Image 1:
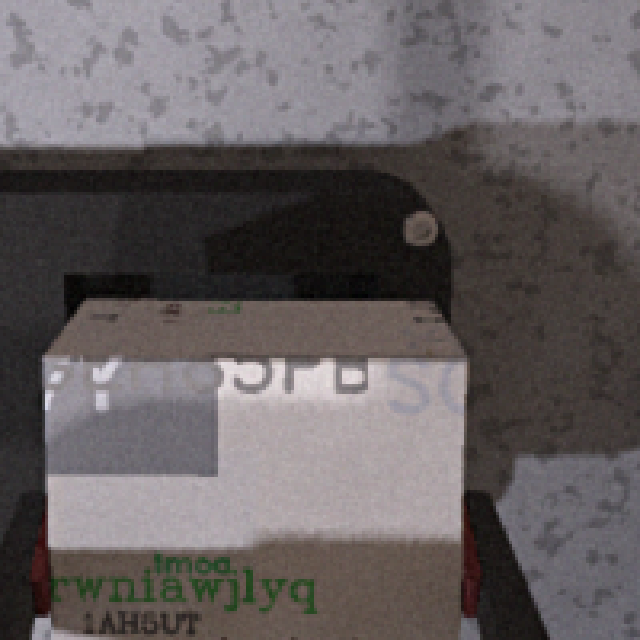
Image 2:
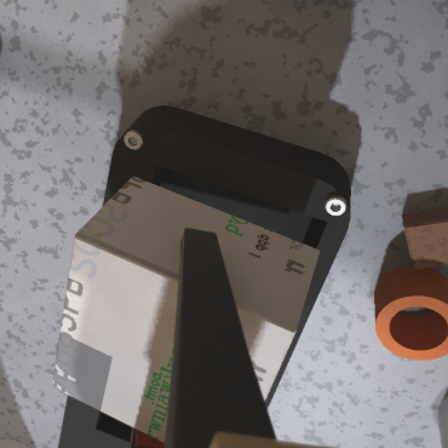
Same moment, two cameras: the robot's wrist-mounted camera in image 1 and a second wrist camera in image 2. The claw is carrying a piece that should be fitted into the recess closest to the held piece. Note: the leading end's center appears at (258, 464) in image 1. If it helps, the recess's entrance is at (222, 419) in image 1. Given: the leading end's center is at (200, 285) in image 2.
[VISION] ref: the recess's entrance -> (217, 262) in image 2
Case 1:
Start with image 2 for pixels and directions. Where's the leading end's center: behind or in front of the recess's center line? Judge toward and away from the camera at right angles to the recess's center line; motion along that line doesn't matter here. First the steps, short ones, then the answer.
Image 2: leading end at (200, 285), recess at (217, 262)
Image 1: leading end at (258, 464), recess at (222, 419)
Let g be the gap along the axis, d the offset away from image 2's camera, and s the offset to the right in image 2
s ≈ -2.3 mm
In image 2 it looks 7.2 mm out along the axis: 0.6 g + 0.8 d + 0.01 s = 7.2
In image 1 it looks 5.6 mm across the axis (right is positive): -1.0 d + 0.04 s = 5.6
Solving: g = 19.6 mm, d = -5.7 mm
Answer: in front
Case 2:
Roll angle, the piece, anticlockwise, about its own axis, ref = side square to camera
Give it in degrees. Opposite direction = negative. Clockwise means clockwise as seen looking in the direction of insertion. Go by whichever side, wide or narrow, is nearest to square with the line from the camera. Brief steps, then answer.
Across its leading end, its midline runs from (118, 249) to (288, 323)
Square to the camera, that would run from (121, 239) to (283, 333)
So it's rolled about 9° anticlockwise
Answer: 9
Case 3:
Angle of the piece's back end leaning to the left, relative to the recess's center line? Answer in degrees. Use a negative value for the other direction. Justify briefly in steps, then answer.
Leading end at (200, 285)
20 mm back along its center line: (173, 334)
If it were straight, that would be at (181, 336)
The difference has a component of 8.8 px to the left
At about 4.3 px/mm, that's 8.8 / 4.3 = 2.0 mm
Its back end leans asin(2.0 / 20) = 6° that way, so its leading end points to the right
Answer: 6
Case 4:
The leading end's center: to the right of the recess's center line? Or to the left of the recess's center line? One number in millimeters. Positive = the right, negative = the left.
-2.3
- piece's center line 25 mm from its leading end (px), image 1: (255, 541)
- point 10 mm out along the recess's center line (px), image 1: (220, 448)
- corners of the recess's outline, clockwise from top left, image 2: (155, 165), (327, 222), (273, 349), (125, 295)
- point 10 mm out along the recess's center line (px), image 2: (210, 282)
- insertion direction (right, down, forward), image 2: [0.26, -0.44, 0.86]
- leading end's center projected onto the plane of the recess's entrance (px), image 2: (215, 244)
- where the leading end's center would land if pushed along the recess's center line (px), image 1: (258, 407)
